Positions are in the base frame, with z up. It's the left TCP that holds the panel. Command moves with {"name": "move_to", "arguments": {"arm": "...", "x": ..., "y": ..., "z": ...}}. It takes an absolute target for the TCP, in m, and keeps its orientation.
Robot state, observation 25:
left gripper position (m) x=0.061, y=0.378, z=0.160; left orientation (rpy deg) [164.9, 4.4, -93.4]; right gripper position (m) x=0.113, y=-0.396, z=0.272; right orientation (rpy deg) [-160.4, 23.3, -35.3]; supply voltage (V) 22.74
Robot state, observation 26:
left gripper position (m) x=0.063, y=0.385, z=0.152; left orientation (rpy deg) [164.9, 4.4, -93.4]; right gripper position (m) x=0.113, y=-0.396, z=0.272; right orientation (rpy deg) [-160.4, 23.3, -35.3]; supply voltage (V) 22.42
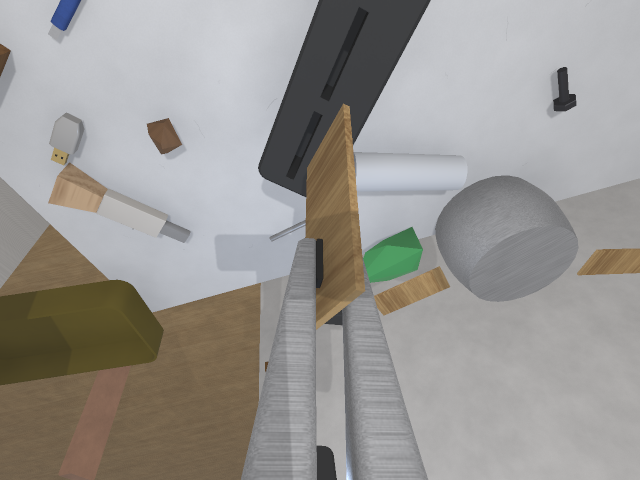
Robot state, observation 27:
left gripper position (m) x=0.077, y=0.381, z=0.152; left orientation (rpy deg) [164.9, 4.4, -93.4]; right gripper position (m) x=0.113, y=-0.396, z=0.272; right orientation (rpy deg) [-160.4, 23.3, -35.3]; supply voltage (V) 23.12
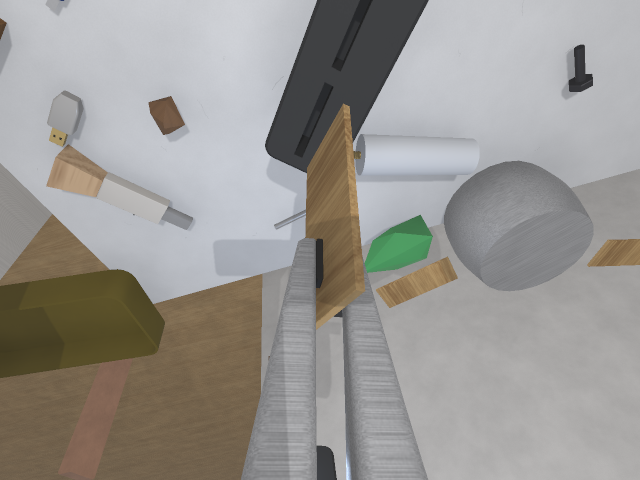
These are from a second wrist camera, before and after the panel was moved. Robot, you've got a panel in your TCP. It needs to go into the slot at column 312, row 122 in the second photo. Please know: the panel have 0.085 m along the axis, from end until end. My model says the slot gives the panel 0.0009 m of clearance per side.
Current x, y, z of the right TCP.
x=0.113, y=-0.396, z=0.272
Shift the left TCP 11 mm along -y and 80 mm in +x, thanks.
{"name": "move_to", "arguments": {"arm": "left", "x": 0.157, "y": 0.370, "z": 0.152}}
